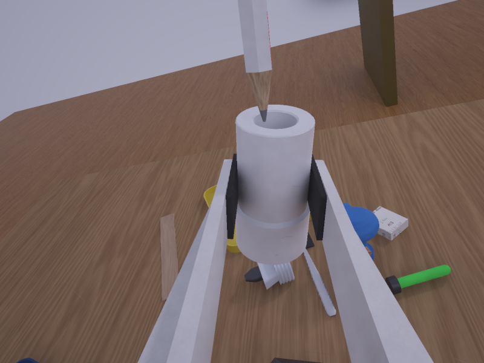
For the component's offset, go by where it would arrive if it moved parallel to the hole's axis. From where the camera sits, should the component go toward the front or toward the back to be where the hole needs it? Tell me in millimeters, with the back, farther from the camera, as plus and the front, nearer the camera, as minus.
+10.0 mm

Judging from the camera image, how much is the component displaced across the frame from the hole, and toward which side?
3.8 mm toward the left

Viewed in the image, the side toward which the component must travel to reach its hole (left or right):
Right

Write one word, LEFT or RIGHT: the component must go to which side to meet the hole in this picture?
RIGHT

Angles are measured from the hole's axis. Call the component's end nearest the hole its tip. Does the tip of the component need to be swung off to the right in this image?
No.

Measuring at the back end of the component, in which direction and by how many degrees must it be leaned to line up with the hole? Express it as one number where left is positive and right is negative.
-7°

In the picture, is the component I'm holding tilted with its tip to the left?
No

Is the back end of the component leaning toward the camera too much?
No
